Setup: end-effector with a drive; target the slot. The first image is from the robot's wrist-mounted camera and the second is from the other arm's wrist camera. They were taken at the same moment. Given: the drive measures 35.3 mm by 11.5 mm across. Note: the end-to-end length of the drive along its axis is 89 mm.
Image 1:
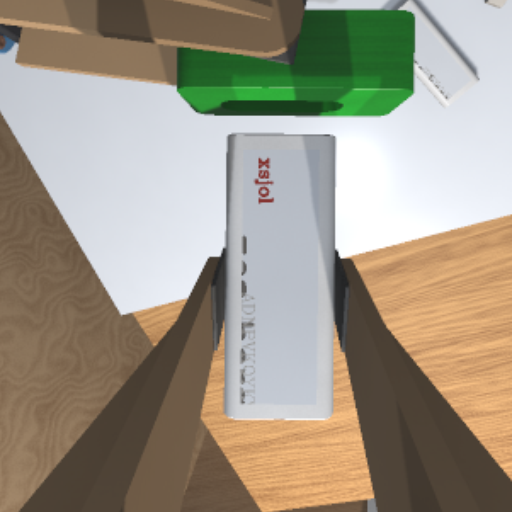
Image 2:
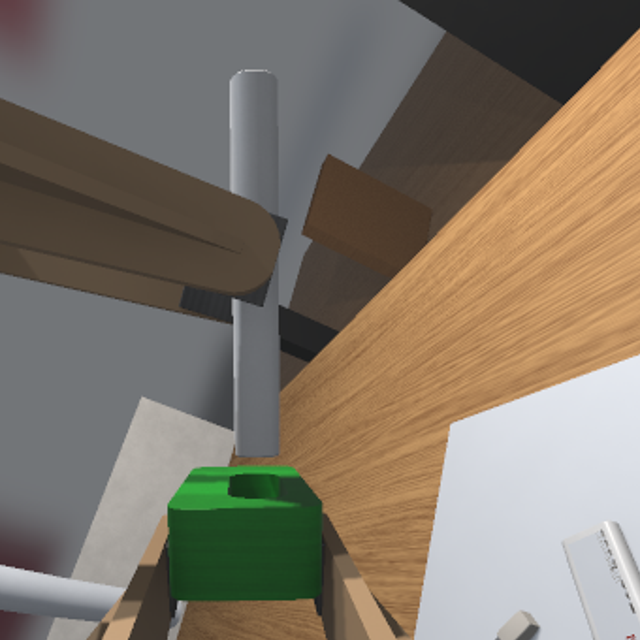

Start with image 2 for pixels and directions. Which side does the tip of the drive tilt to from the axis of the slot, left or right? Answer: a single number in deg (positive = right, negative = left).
0
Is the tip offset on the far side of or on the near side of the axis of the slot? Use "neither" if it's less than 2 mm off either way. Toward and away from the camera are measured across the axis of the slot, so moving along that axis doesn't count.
neither
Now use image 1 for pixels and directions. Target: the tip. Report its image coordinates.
(281, 136)
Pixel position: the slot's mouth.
(281, 106)
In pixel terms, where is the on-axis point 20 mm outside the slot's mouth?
(281, 167)
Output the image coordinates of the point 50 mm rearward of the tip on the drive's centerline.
(279, 290)
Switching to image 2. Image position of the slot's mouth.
(255, 484)
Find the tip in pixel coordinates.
(255, 450)
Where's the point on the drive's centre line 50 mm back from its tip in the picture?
(253, 270)
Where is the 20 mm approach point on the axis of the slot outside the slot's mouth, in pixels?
(255, 414)
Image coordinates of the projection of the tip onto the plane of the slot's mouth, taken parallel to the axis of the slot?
(255, 484)
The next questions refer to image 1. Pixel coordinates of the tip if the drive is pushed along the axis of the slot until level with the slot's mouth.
(281, 106)
